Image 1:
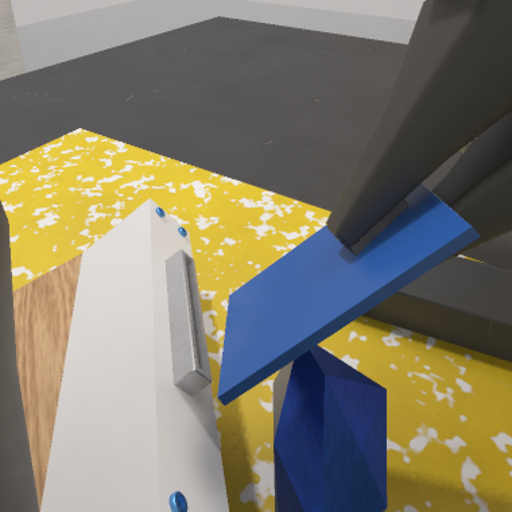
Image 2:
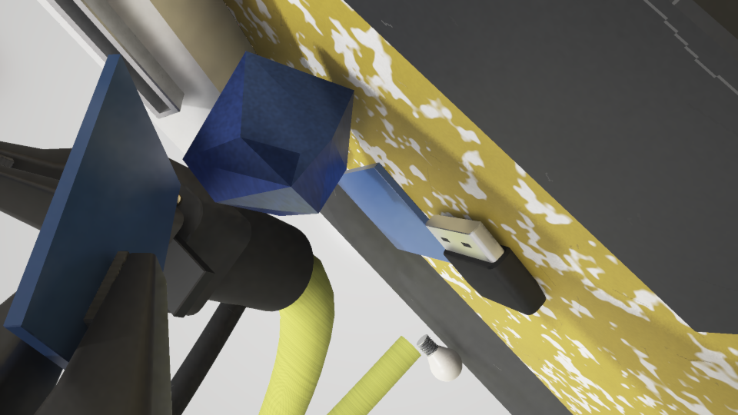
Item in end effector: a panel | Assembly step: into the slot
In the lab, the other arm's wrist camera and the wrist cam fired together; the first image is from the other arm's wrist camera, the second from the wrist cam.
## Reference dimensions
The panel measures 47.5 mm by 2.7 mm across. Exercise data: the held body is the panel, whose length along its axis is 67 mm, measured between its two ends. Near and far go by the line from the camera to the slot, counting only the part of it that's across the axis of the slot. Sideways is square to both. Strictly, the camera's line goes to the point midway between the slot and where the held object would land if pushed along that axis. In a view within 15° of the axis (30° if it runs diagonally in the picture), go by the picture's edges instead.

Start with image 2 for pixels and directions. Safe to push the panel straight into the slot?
No. Roll the panel 19° counterclockwise, as seen from its rear end. Move the panel 16 mm left and 14 mm to the near side. Then slide it straight in.
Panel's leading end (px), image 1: (226,341)
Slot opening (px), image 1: (194,306)
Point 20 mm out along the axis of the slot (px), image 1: (243,270)
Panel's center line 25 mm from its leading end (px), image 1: (299,291)
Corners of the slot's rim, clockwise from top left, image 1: (184,254), (191,260), (207,373), (198,367)
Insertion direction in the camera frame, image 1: [-0.75, 0.62, 0.22]
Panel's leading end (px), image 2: (149,128)
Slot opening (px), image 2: (102,43)
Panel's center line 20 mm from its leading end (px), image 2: (134,185)
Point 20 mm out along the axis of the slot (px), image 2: (80,97)
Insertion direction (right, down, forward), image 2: [-0.07, -0.80, 0.60]
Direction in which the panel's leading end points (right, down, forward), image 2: [-0.07, -0.80, 0.60]
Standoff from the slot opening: 9 mm
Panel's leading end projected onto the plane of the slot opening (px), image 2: (156,104)
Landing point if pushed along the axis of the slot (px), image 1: (200,359)
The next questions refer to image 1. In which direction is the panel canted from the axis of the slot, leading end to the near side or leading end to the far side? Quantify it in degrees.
0°
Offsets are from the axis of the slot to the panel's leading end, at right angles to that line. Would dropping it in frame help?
No
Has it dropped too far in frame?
Yes
